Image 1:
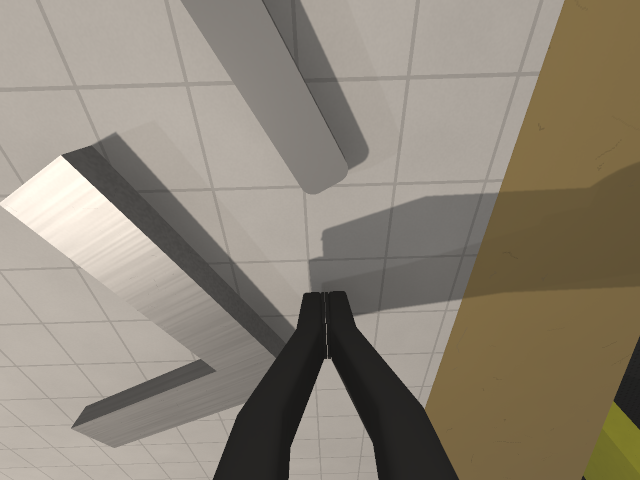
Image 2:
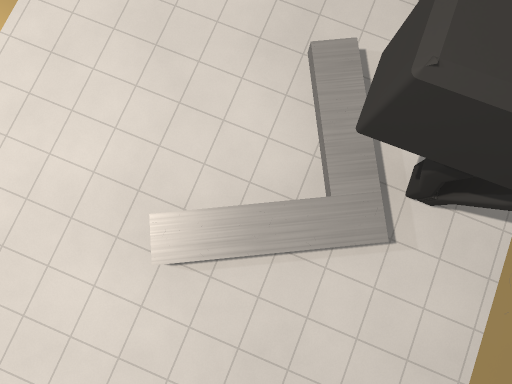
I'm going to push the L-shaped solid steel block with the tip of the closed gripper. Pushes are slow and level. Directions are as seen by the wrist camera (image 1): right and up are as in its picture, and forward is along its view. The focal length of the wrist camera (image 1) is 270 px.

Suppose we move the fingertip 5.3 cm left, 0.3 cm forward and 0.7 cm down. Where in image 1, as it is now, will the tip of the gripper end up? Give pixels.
(207, 324)

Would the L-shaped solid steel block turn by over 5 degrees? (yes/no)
yes
